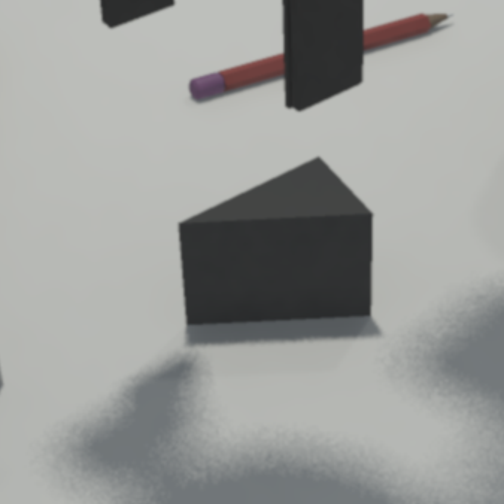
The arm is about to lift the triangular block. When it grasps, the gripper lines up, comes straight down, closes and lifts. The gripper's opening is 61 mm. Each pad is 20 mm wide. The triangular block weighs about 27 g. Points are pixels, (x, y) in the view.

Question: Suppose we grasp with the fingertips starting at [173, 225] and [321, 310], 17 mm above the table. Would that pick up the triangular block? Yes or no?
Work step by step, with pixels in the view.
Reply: Way in: clear.
The fingers overlap it by 17 mm from their tips.
Width at the pads: 18 mm
Once gripped, the pads press on it about 20° from head-on.
Weight: about 27 g
Center of mass: [292, 248], 16 mm horizontally from the middle of where it's gripped
The pads can hold that.
Answer: Yes
